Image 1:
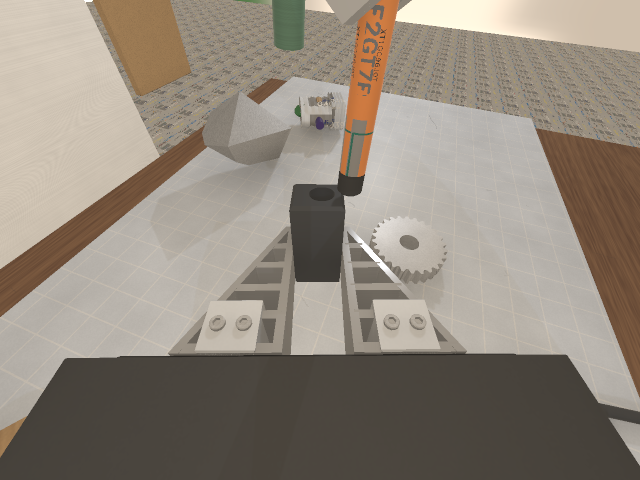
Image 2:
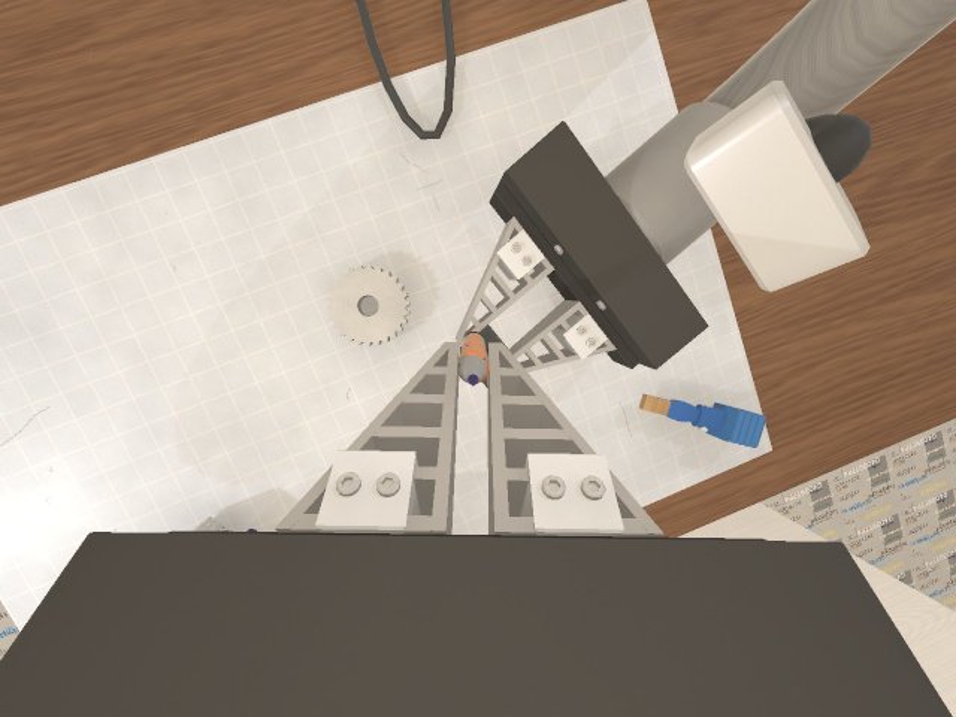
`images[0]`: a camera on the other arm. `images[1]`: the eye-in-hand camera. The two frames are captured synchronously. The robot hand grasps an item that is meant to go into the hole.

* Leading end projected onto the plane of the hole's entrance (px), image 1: (348,195)
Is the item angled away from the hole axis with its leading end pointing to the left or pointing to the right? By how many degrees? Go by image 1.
3 degrees left
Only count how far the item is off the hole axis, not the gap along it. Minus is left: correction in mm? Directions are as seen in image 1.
-10.3 mm
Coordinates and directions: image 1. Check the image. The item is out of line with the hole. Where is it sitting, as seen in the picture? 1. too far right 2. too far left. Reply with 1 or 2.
1
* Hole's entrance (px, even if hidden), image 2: (485,358)
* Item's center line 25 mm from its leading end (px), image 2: (473,348)
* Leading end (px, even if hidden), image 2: (473,341)
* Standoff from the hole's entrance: 2.0 mm
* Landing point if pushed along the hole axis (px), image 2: (473,340)
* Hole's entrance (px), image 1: (321,193)
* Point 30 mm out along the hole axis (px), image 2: (489,375)
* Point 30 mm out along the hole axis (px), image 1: (322,109)
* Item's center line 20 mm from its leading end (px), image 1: (357,138)
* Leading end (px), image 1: (349,191)
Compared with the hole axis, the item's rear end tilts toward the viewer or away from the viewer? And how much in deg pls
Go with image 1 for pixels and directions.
1 degree toward
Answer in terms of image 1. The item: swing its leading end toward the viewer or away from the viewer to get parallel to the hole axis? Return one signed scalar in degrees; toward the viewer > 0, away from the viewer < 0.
1
